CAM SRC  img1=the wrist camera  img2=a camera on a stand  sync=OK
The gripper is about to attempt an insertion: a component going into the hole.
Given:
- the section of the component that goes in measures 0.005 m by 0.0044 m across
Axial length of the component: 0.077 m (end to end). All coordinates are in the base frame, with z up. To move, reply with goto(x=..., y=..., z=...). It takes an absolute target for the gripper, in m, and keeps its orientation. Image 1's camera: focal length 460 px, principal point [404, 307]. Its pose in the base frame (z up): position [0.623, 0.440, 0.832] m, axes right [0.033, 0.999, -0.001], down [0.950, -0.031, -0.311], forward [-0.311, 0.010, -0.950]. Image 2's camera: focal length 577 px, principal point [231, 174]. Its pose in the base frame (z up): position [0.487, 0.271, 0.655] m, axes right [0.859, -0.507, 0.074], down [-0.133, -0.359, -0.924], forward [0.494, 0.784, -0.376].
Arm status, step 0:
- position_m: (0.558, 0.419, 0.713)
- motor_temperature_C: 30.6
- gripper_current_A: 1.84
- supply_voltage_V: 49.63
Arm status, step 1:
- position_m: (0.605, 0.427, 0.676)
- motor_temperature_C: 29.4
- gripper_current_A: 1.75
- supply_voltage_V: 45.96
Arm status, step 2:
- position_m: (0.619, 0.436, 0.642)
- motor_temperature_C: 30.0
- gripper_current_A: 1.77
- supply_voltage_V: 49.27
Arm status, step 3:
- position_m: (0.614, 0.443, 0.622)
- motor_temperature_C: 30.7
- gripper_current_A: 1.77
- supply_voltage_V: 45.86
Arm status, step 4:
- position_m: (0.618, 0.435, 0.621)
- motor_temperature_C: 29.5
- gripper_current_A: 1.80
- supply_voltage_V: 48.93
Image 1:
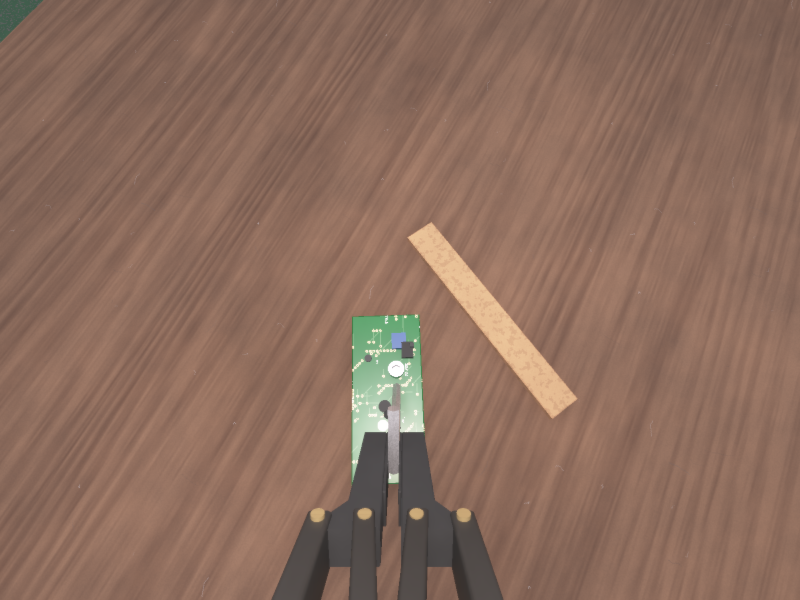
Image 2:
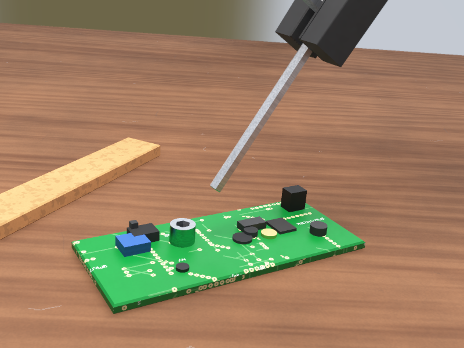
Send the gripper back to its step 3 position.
goto(x=0.614, y=0.443, z=0.622)

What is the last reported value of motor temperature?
29.5 C

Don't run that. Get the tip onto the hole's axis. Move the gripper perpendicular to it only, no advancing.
goto(x=0.606, y=0.435, z=0.621)

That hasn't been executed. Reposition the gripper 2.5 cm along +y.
goto(x=0.618, y=0.460, z=0.621)
